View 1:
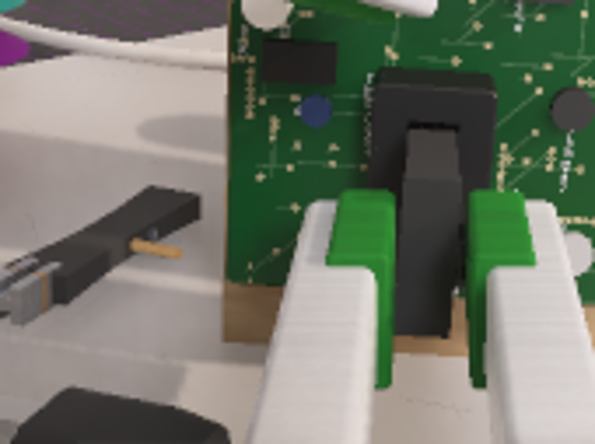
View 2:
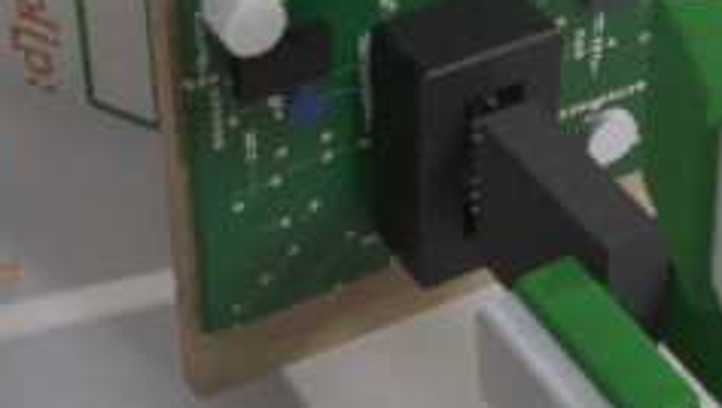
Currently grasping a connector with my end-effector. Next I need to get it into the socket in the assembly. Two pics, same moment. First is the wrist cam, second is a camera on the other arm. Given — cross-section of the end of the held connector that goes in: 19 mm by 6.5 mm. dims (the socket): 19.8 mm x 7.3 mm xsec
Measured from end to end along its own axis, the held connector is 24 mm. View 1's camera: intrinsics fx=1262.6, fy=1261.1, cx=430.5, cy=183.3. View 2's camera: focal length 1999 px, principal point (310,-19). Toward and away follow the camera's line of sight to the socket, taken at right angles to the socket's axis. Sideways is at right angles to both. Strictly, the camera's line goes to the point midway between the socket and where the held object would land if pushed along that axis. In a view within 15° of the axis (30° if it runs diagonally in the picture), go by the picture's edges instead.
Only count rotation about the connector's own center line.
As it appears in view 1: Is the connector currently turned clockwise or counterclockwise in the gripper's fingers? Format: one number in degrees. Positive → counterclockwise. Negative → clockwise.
-4

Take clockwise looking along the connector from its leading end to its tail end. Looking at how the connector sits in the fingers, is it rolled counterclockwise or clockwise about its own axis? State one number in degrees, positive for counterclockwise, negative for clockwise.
+4

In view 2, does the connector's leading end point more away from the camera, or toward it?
Away

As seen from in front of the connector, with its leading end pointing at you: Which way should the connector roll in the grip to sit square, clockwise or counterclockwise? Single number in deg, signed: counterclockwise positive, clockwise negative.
-4
